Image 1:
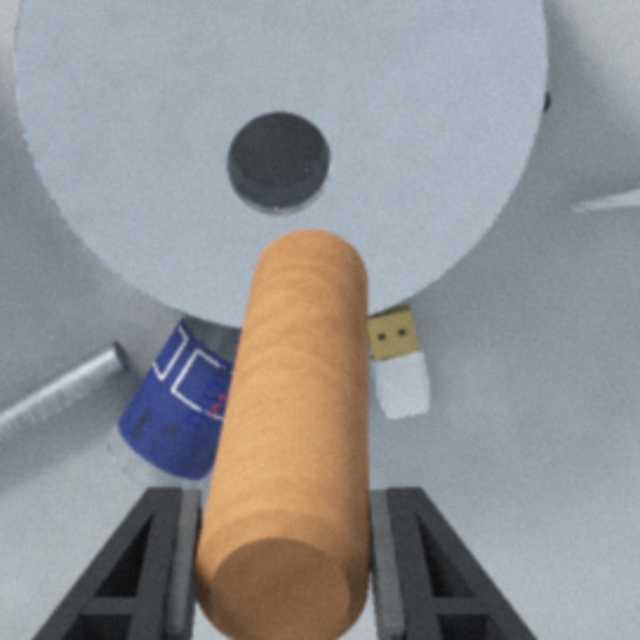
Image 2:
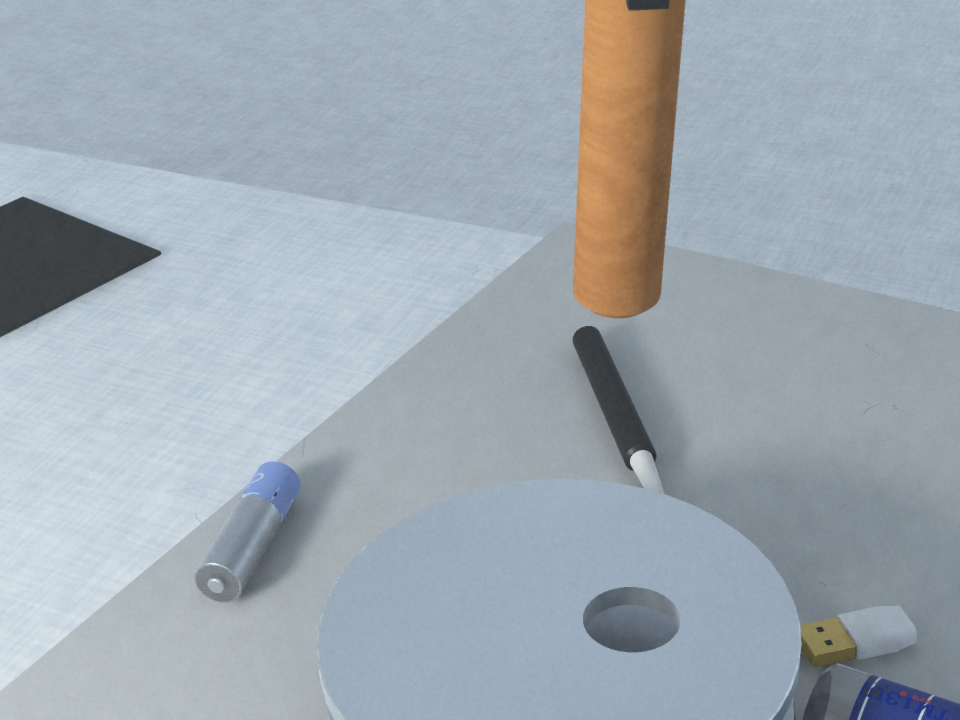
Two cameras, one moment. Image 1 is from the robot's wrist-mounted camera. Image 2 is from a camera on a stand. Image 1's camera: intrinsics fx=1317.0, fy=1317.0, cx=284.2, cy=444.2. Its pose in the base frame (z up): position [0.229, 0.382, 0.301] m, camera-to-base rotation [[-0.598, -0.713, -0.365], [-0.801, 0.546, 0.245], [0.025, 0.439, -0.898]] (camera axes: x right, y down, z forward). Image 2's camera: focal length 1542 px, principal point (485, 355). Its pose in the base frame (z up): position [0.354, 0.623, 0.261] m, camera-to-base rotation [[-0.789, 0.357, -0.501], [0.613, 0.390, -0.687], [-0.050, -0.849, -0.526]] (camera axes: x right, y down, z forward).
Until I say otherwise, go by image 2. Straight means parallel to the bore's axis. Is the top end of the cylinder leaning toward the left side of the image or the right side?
Right side
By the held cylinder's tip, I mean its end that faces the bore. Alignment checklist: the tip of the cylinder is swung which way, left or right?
left
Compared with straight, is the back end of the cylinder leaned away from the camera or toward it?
Toward the camera
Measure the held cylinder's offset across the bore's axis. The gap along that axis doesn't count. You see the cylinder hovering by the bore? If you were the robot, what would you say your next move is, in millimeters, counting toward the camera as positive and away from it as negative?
+3 mm
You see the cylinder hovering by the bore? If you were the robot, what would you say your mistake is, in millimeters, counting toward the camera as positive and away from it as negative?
-3 mm
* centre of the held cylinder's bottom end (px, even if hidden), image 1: (310, 279)
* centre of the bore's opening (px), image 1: (279, 164)
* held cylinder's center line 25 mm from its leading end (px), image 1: (304, 344)
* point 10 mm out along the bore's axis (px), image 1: (280, 176)
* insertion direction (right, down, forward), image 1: [-0.03, -0.44, 0.90]
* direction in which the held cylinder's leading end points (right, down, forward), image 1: [0.05, -0.48, 0.87]
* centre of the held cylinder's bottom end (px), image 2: (616, 298)
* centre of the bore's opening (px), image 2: (631, 618)
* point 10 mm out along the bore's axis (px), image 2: (631, 585)
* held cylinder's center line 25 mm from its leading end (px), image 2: (622, 194)
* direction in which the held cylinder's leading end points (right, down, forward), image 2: [0.00, 0.81, 0.59]
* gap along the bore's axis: 85 mm
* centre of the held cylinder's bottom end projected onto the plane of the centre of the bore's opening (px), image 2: (617, 610)
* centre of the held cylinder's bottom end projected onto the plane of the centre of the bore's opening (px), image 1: (294, 151)
